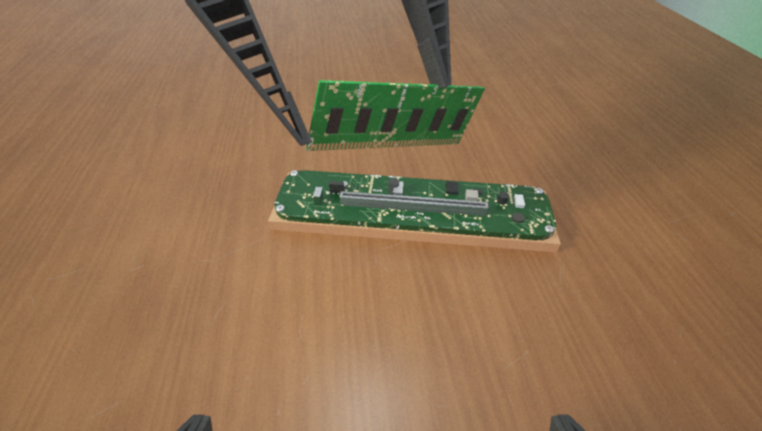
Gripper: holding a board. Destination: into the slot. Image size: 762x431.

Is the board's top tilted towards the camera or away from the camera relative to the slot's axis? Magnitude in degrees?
2 deg away
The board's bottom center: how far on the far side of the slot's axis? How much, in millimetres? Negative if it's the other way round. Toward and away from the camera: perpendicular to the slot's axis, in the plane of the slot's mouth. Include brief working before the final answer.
Bottom at (389, 146), slot at (413, 199)
Gap along the axis ≈ 51.3 mm
Pushed straight in, it lands at (387, 218)
Its miss has a component of 21.0 px towards the camera
Scale that way ≈ 1.13 px/mm
Offset = 21.0 / 1.13 = 18.6 mm
Answer: -18.6
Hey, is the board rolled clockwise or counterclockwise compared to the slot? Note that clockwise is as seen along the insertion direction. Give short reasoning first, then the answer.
Across its bottom, its midline runs from (310, 150) to (454, 143)
Matched to the slot, that would run from (308, 122) to (467, 169)
So it's rolled about 31° counterclockwise
Answer: Counterclockwise
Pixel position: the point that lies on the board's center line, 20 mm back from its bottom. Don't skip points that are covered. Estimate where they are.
(401, 112)
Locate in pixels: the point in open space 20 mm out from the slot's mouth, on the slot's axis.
(415, 174)
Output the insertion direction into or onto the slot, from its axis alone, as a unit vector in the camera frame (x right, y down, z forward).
[-0.01, 0.72, 0.70]
